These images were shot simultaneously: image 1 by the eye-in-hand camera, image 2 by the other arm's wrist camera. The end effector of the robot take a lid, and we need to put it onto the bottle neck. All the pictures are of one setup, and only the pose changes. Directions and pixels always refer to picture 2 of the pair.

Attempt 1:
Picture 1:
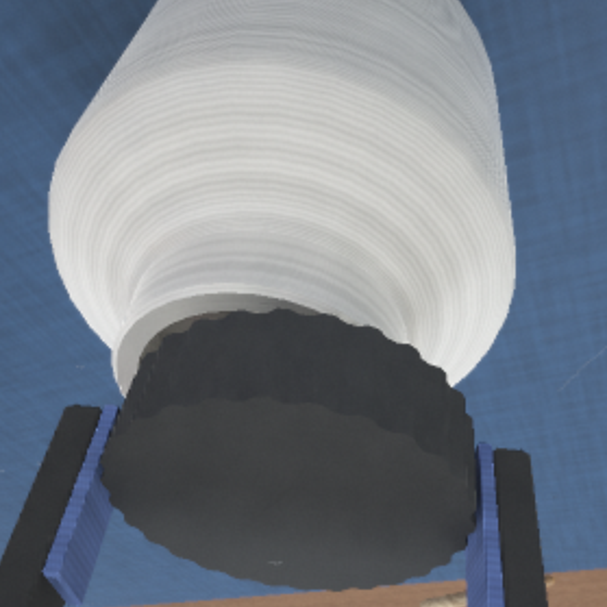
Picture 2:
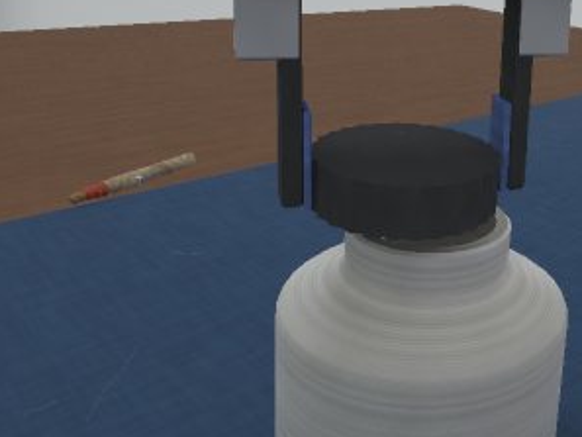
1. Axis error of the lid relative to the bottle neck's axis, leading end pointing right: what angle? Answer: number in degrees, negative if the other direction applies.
-0.9

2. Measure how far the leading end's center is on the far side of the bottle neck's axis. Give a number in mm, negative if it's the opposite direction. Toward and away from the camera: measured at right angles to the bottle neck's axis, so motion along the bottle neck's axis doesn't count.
-2.7

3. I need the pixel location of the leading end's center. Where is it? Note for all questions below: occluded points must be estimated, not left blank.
(403, 199)

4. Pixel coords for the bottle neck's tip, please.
(429, 217)

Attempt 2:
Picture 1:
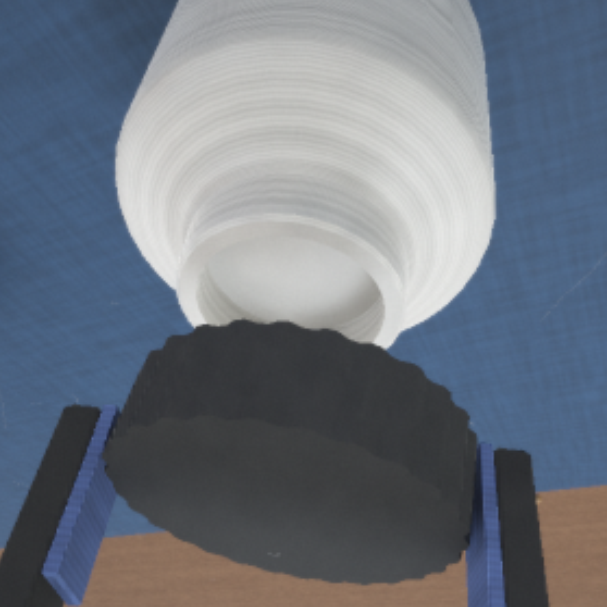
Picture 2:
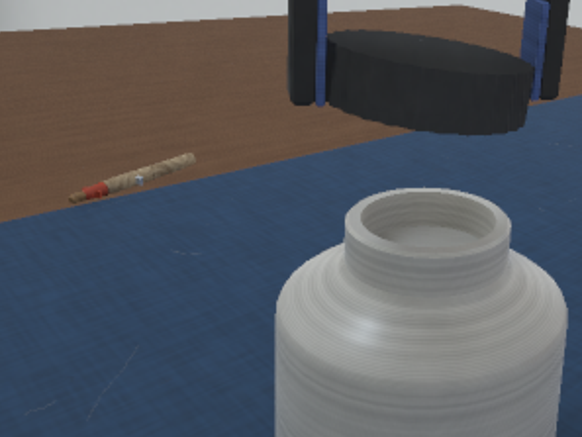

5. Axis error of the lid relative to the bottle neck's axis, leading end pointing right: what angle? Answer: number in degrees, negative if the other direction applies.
-5.7

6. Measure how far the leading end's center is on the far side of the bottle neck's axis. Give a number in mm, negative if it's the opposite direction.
-16.8

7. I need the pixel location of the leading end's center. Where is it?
(423, 105)

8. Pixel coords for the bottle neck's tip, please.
(429, 217)

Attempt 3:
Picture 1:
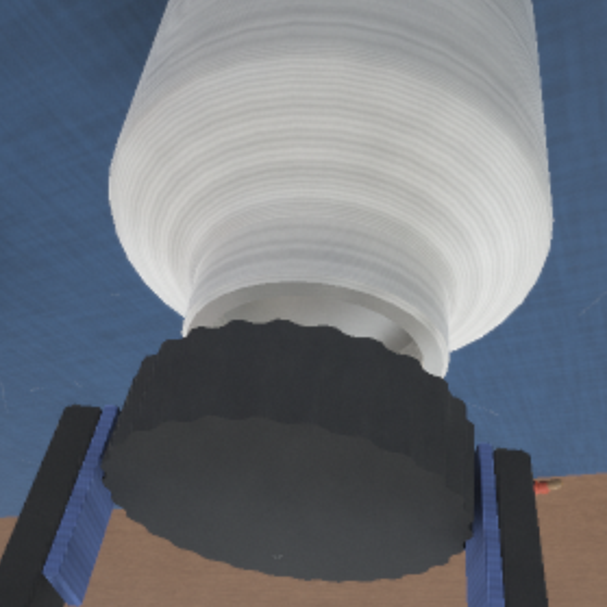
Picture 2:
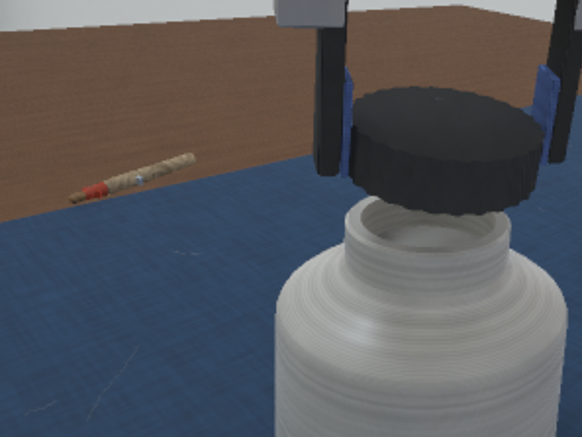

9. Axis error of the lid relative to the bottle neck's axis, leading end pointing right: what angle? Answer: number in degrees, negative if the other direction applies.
-4.1

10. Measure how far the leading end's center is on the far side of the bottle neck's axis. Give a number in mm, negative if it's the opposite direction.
-8.3

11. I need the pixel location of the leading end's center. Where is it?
(440, 168)

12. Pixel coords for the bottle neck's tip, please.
(429, 217)

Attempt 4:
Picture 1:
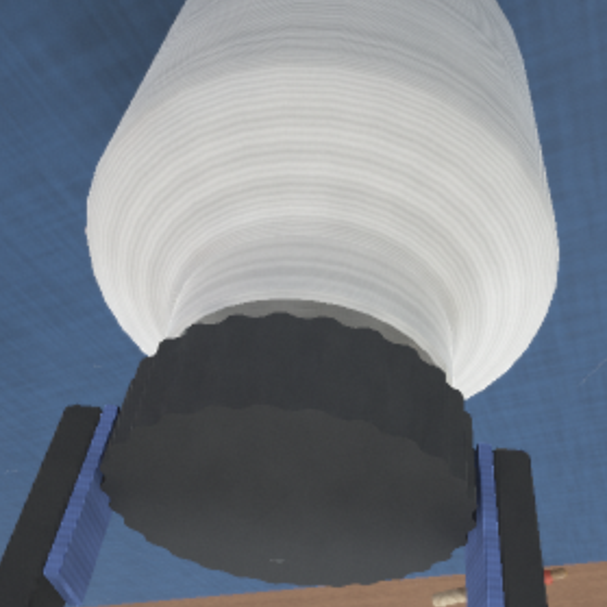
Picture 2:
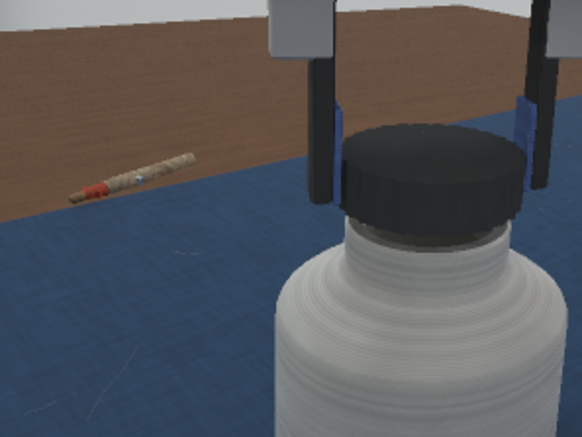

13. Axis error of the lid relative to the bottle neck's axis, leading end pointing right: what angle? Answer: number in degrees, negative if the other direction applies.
0.0

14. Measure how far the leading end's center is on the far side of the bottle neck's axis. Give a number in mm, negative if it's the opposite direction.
0.0

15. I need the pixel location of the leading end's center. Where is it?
(430, 197)

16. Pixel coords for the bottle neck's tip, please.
(429, 217)

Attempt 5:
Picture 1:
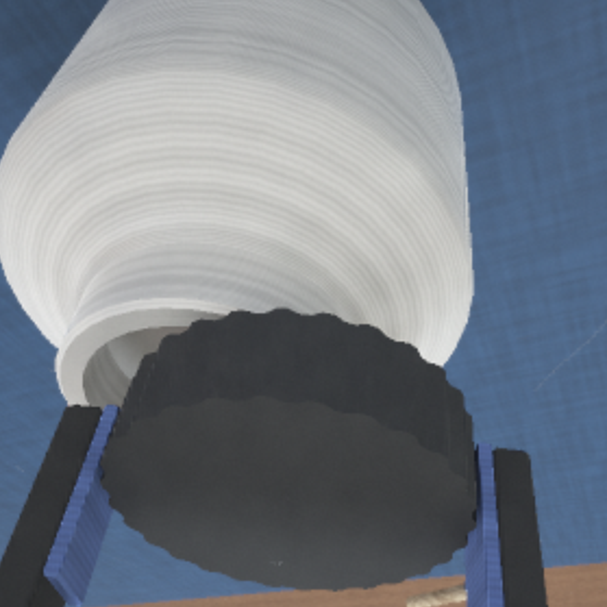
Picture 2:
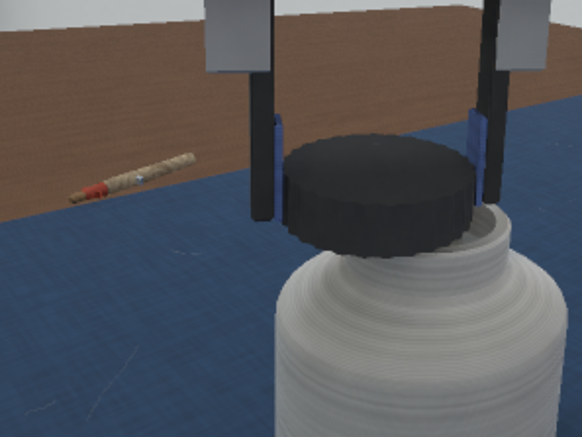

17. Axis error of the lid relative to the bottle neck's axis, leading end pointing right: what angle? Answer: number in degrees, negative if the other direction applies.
-1.1

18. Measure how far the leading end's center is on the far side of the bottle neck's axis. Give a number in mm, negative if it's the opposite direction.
-4.6

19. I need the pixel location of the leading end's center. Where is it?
(378, 212)

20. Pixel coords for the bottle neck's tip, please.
(429, 217)

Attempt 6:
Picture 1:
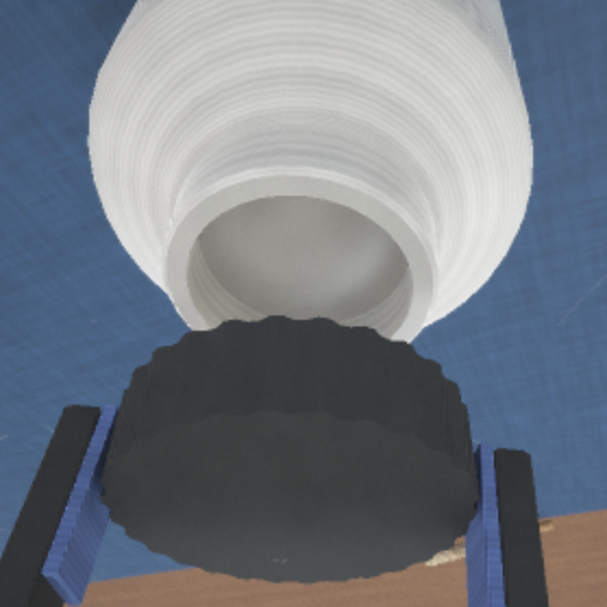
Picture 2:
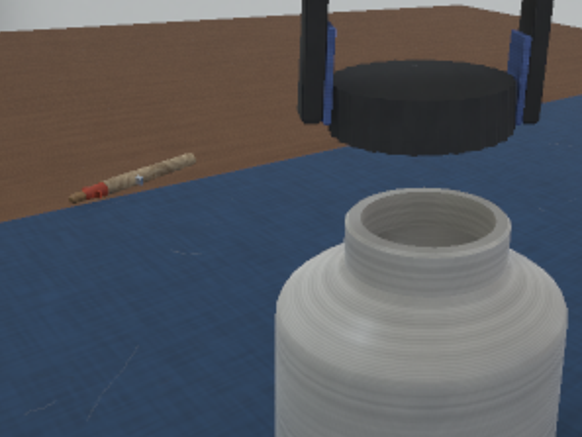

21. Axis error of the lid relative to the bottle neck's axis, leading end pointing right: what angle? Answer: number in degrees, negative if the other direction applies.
+2.3

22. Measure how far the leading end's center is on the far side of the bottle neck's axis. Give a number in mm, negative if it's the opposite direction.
+5.3

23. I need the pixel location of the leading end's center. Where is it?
(422, 126)

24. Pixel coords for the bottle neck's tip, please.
(429, 217)
